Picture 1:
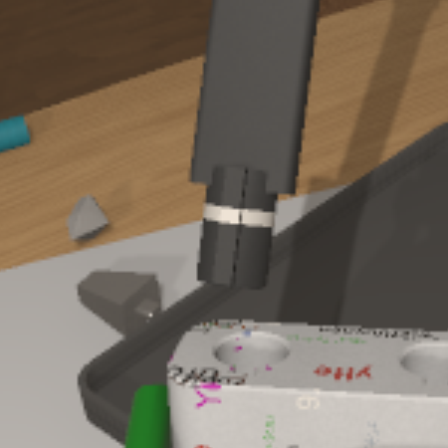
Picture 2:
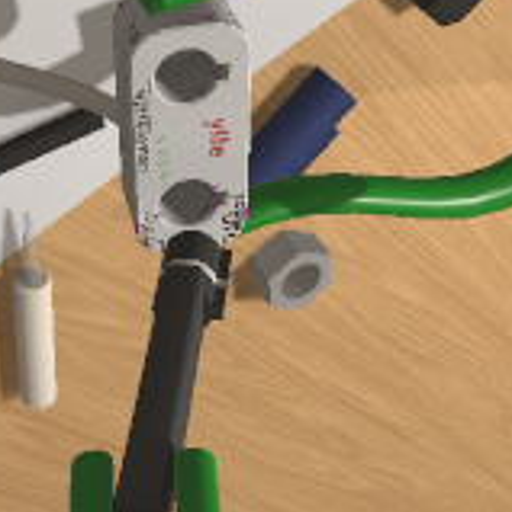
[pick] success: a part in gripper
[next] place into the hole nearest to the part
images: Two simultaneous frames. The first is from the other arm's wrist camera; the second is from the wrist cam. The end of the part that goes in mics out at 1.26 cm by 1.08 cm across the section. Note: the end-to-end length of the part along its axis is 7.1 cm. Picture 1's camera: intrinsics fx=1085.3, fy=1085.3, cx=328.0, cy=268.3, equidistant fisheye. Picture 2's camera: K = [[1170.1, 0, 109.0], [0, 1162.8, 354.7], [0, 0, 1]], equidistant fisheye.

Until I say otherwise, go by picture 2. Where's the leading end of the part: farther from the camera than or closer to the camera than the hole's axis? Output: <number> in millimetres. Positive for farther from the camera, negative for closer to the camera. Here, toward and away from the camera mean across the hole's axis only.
2.7
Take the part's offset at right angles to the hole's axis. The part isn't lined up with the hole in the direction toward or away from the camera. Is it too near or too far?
Too far
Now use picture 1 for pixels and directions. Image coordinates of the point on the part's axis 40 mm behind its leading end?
(263, 22)
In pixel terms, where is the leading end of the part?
(231, 283)
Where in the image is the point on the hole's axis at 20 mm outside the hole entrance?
(247, 228)
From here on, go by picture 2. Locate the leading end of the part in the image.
(193, 252)
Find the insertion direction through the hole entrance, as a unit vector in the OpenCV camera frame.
[-0.17, -0.70, 0.69]
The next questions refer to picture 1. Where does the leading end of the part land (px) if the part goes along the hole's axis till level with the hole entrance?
(233, 344)
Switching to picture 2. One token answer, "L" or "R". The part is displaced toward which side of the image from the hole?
L
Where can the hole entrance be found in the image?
(187, 204)
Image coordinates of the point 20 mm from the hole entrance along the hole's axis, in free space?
(212, 272)
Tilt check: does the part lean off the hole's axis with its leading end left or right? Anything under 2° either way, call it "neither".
right
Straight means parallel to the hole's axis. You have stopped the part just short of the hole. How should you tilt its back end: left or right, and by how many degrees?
Right, 17°
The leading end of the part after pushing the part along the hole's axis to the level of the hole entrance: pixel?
(181, 218)
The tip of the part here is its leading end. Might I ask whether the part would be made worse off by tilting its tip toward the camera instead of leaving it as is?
No
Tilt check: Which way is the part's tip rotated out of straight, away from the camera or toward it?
The tip is rotated 10° away from the camera.
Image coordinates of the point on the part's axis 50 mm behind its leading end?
(157, 441)
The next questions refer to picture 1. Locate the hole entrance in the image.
(251, 349)
